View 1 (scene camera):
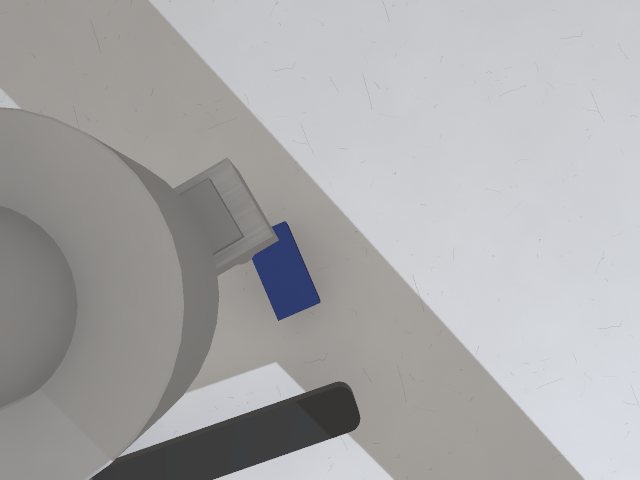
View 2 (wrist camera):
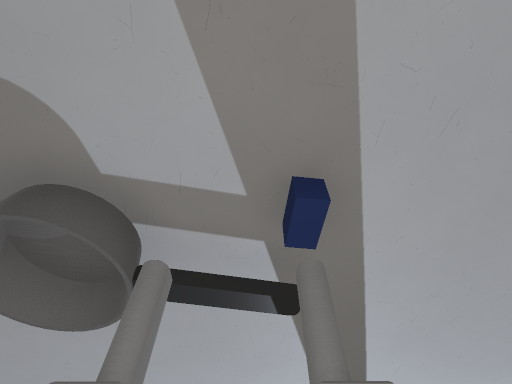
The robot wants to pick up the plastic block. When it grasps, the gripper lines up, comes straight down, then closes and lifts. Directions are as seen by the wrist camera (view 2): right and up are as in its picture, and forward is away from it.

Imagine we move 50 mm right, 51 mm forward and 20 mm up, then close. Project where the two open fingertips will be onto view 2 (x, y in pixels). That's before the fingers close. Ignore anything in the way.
(266, 221) and (360, 221)

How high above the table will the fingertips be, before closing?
29 mm

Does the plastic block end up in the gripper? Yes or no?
No
